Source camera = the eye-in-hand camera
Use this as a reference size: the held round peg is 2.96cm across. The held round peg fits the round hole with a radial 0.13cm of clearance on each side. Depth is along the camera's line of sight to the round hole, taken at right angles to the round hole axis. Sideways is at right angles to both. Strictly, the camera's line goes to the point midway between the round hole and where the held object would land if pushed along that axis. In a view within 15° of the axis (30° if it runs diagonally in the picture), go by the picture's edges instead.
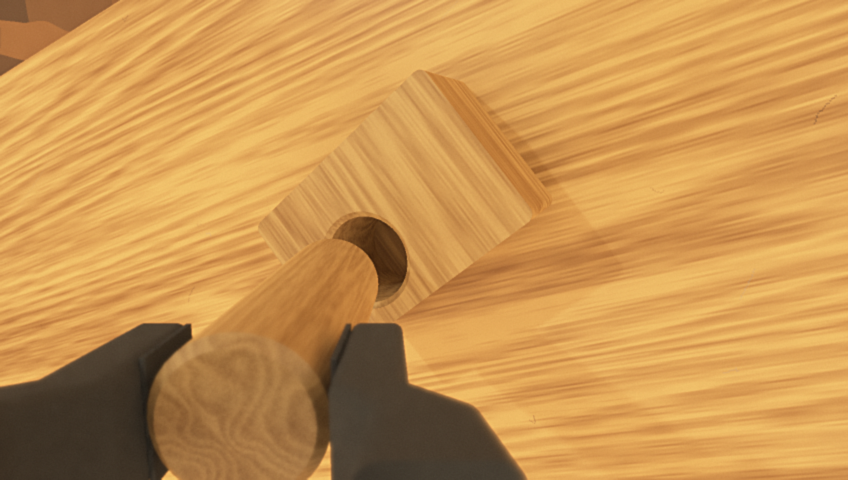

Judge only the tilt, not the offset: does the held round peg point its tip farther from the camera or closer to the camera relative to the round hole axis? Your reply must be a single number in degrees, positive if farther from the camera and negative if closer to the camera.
20
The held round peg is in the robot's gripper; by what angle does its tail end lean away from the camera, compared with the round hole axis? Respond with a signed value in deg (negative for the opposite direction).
-20
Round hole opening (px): [364, 260]
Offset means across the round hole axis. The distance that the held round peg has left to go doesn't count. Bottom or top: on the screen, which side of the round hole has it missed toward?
bottom
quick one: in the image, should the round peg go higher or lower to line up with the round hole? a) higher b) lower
a
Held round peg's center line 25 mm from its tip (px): [319, 303]
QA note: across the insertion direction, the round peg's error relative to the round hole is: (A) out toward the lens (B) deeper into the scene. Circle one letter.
B
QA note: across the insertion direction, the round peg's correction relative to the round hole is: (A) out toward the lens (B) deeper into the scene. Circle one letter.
A
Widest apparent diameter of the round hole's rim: 88 px
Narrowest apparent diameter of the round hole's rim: 76 px
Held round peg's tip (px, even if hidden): [333, 282]
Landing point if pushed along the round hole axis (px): [364, 267]
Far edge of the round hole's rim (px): [330, 276]
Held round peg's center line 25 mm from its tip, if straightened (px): [288, 303]
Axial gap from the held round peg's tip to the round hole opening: 21.8 mm
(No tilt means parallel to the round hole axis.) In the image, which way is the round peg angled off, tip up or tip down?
Tip up
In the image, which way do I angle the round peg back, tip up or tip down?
Tip down
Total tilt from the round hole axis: 21 deg
